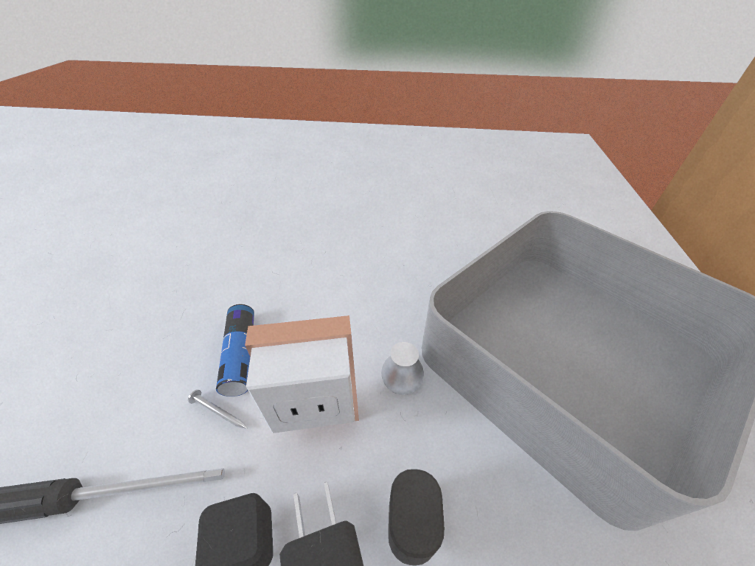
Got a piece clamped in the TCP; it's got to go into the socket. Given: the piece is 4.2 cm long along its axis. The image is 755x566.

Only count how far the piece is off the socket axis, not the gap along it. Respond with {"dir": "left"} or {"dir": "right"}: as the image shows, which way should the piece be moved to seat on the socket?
{"dir": "left"}
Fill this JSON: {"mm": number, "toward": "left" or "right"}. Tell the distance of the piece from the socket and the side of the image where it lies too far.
{"mm": 2, "toward": "right"}
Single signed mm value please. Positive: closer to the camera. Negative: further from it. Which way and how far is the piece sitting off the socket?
-5
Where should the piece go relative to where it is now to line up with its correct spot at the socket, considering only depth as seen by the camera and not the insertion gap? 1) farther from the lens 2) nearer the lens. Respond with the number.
2
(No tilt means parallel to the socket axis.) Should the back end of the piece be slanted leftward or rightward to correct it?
It should be slanted leftward.
